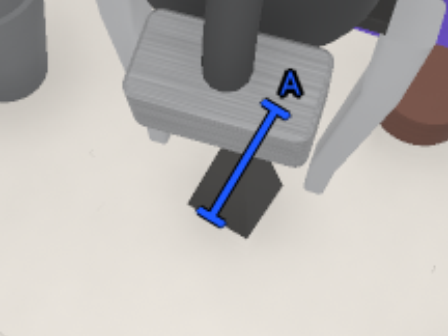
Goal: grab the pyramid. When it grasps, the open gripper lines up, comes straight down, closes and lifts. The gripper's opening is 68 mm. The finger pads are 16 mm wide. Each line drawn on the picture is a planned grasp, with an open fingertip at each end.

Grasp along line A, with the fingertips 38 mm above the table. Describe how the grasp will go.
It's held firmly, and lifts cleanly.
